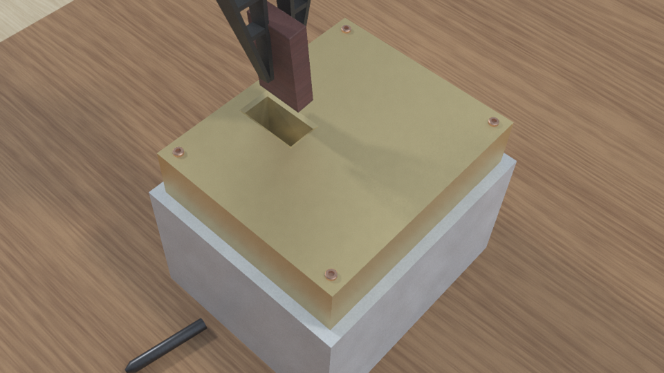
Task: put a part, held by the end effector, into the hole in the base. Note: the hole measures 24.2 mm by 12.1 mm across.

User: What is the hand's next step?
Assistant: Swing the part's tail end 4 degrees right and 4 degrees to the far side, pivoting on its tip. Move the part 3.1 mm left and 2.6 mm to the near side. Then slide it straight in.

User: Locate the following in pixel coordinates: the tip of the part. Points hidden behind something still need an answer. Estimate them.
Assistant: (286, 93)

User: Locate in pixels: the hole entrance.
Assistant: (278, 118)

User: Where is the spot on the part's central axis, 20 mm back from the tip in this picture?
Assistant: (281, 55)

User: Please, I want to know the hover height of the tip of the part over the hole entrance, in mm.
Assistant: 10.8

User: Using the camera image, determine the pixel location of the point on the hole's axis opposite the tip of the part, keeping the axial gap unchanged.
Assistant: (278, 98)

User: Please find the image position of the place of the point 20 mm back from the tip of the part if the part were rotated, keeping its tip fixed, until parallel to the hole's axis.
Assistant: (285, 52)

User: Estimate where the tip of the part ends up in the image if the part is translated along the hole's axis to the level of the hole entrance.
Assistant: (286, 112)

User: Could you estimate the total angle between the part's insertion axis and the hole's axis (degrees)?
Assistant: 6
